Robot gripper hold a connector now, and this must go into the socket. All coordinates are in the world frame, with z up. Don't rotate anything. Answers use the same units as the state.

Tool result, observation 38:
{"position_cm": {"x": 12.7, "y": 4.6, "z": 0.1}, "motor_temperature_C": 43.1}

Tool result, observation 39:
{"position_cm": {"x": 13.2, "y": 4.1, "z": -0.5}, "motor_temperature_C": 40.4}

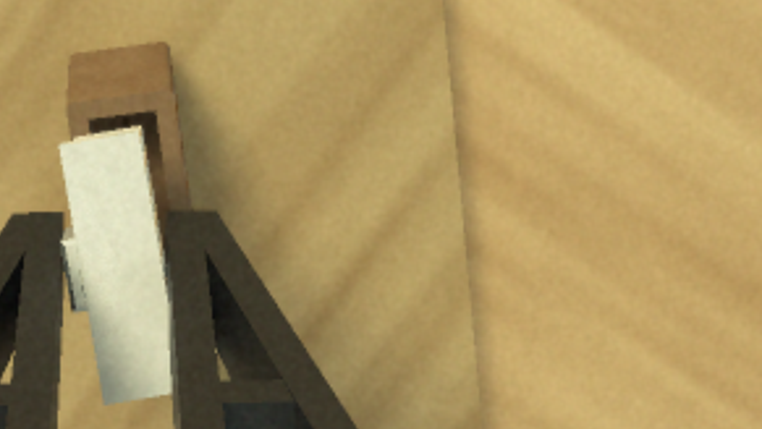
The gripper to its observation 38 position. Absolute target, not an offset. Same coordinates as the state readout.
{"x": 12.7, "y": 4.6, "z": 0.1}
